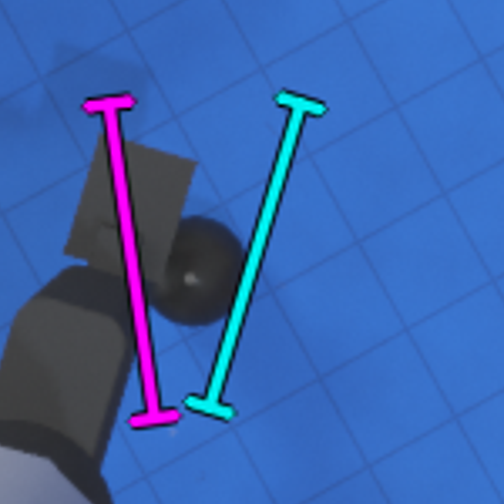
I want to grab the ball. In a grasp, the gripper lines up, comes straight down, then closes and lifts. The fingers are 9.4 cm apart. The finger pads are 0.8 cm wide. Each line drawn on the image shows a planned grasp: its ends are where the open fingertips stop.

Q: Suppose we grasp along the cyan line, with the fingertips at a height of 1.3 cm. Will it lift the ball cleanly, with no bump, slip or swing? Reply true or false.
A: false
